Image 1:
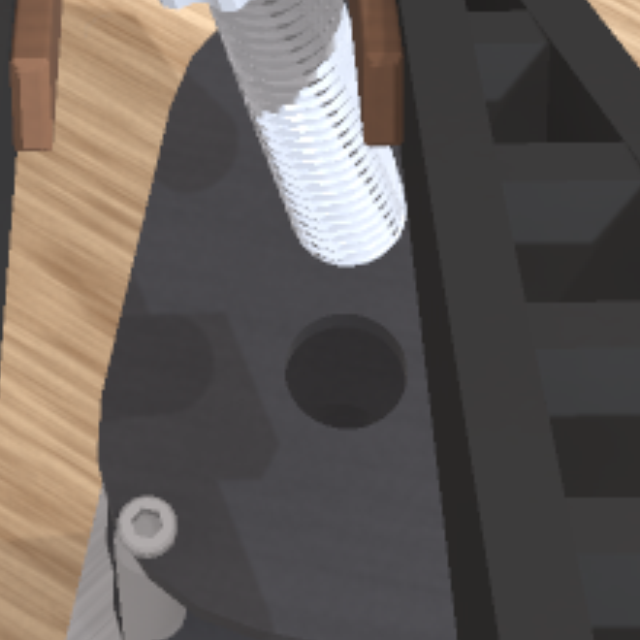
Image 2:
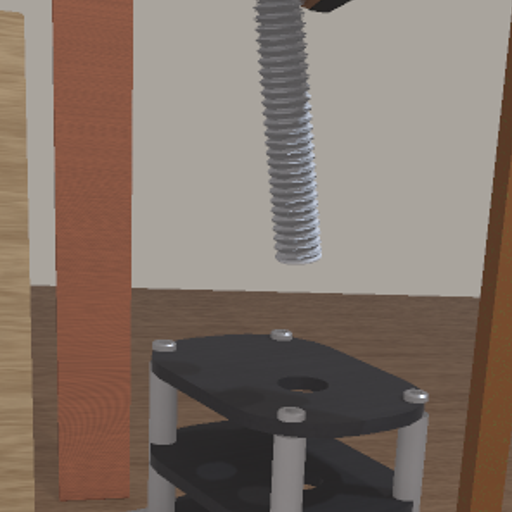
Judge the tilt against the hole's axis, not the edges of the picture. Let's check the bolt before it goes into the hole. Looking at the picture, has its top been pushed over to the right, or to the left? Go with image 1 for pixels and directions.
Left
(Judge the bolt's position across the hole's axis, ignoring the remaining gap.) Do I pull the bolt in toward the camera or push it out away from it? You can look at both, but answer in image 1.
Pull it in toward the camera, 2 mm.
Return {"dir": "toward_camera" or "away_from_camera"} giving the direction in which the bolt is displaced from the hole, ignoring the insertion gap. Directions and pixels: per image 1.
{"dir": "away_from_camera"}
